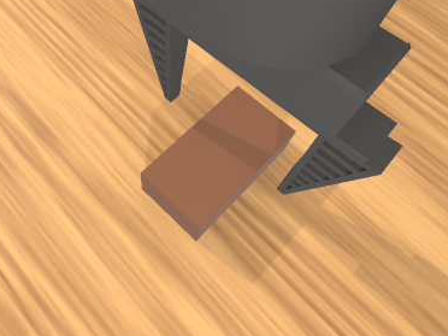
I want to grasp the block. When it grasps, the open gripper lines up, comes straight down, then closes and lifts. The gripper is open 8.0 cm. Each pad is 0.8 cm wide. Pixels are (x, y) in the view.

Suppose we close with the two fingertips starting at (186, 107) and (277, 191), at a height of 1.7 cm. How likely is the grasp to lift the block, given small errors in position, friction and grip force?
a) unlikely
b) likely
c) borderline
b
